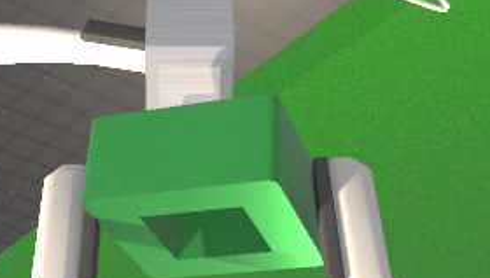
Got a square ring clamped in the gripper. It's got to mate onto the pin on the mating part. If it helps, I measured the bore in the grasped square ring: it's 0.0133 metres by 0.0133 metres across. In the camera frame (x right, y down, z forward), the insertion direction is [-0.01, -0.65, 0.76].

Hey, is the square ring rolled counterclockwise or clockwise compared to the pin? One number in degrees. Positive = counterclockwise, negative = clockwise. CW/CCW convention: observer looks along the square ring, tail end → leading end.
20

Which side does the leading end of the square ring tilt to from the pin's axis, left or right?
right

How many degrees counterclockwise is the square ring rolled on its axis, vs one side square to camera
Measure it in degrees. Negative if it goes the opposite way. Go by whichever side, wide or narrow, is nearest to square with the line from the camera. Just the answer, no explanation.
20

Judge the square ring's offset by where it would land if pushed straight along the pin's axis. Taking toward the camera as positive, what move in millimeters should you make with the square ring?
-2.4 mm

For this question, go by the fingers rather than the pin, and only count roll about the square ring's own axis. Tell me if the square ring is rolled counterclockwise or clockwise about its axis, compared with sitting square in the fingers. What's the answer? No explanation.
counterclockwise

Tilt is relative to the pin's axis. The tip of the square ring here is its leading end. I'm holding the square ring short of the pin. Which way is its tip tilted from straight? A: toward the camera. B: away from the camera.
A

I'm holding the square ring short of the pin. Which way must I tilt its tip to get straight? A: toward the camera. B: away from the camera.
B

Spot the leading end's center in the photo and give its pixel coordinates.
(212, 152)

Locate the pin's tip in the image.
(189, 88)

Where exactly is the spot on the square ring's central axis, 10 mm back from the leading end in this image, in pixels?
(208, 220)

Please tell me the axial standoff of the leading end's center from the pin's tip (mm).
15.2 mm

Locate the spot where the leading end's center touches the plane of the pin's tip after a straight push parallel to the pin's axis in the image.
(209, 76)

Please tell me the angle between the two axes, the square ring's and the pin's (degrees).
15°
